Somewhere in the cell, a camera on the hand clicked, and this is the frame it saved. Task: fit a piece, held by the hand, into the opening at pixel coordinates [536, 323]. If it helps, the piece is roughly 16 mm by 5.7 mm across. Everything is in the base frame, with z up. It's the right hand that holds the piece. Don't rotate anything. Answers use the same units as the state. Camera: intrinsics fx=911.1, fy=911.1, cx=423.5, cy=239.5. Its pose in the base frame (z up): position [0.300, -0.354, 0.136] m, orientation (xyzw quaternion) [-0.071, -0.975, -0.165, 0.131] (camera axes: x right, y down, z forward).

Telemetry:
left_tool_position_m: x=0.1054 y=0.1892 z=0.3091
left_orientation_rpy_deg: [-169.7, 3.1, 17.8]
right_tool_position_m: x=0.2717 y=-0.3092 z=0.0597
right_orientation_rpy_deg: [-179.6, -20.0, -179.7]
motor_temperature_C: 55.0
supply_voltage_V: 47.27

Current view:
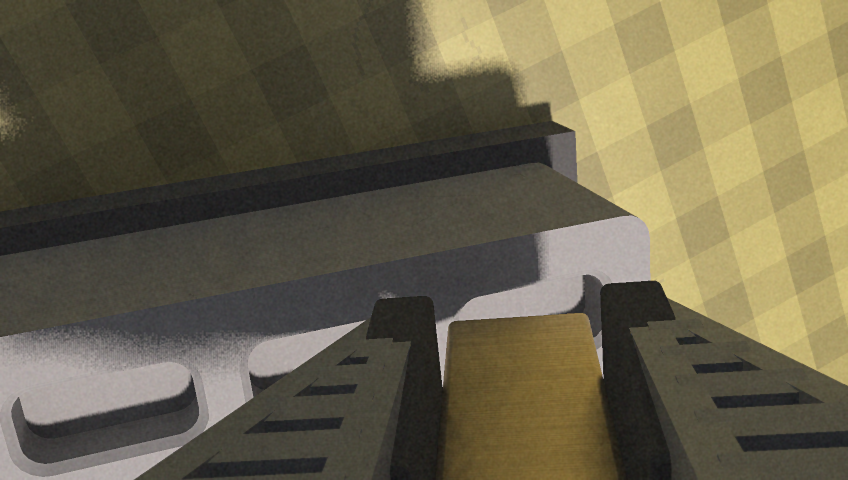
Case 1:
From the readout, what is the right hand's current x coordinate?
0.2717
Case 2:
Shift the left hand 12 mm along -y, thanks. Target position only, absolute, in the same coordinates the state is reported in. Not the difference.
x=0.1054 y=0.1772 z=0.3091
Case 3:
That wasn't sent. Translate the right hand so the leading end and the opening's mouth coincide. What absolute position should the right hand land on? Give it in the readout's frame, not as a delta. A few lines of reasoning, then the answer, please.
Now at x=0.2717 y=-0.3092 z=0.0597
Move by x=-0.0056 y=0.0032 z=-0.0084
x: 0.2717 - 0.0056 = 0.2661
y: -0.3092 + 0.0032 = -0.3060
z: 0.0597 - 0.0084 = 0.0513
Final answer: x=0.2661 y=-0.3060 z=0.0513
